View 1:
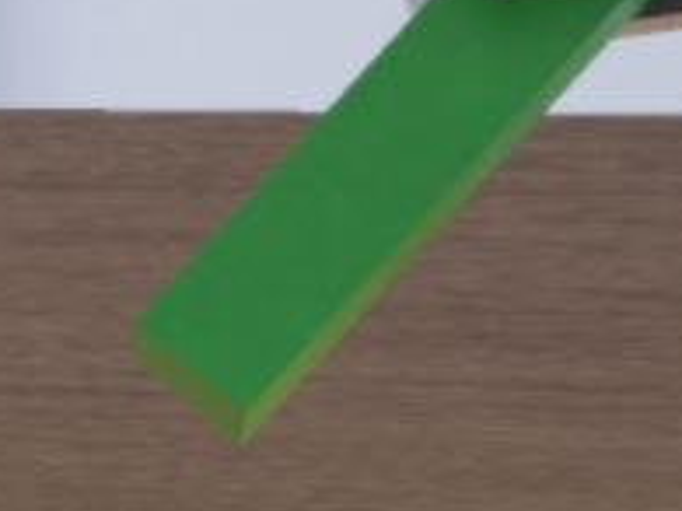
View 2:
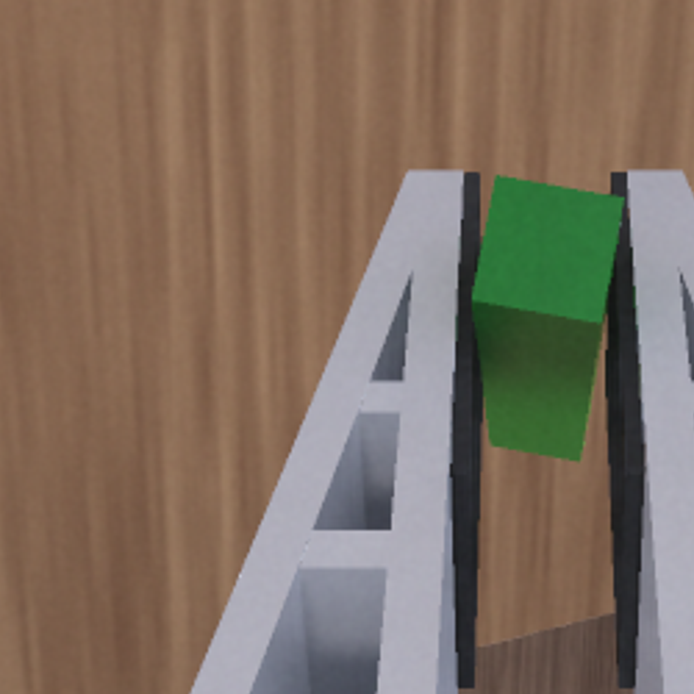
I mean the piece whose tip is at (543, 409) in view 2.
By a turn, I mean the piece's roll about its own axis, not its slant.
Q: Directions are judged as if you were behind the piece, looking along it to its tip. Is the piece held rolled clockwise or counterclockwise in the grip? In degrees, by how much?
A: clockwise, 10 degrees
